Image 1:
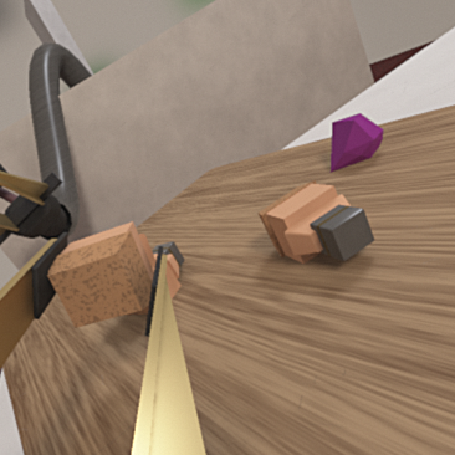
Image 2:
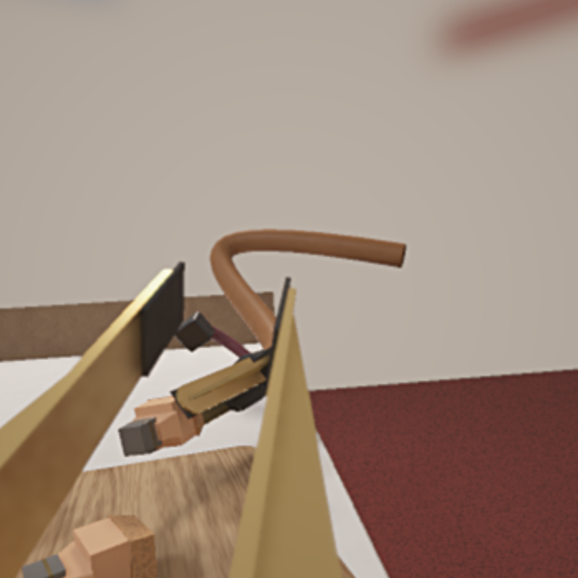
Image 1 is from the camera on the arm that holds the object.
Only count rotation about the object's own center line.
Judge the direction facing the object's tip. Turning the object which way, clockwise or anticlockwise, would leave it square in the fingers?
Anticlockwise
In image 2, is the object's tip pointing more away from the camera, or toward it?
Toward
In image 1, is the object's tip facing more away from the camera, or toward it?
Away
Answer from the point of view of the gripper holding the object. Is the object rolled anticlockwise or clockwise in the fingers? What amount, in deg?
Anticlockwise, 28 degrees
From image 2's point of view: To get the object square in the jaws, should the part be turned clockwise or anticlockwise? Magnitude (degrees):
Anticlockwise, 28 degrees
